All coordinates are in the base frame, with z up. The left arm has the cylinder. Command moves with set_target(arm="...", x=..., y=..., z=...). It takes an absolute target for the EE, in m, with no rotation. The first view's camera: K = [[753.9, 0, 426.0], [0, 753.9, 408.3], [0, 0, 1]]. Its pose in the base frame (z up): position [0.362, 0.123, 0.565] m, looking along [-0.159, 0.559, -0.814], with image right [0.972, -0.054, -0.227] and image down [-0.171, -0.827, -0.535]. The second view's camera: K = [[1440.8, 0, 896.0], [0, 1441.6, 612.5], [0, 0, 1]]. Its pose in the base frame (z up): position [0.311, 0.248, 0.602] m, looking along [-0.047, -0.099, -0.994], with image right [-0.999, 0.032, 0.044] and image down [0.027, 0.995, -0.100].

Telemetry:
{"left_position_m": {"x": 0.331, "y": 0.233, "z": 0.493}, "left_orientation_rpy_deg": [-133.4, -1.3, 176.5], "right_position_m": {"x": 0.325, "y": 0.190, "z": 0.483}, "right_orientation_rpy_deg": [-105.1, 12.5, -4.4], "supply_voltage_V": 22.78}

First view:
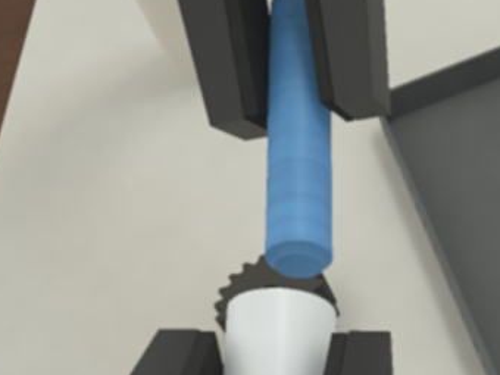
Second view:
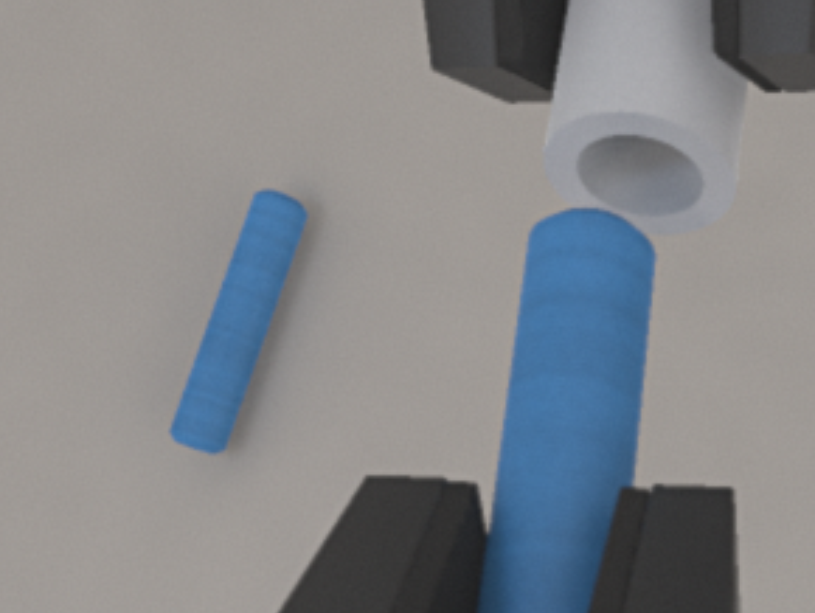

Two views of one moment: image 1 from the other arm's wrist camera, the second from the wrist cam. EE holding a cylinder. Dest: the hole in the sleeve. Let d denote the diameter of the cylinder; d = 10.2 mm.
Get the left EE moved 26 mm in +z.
set_target(arm="left", x=0.331, y=0.233, z=0.519)
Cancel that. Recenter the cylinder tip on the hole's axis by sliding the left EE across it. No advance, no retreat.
set_target(arm="left", x=0.328, y=0.234, z=0.492)
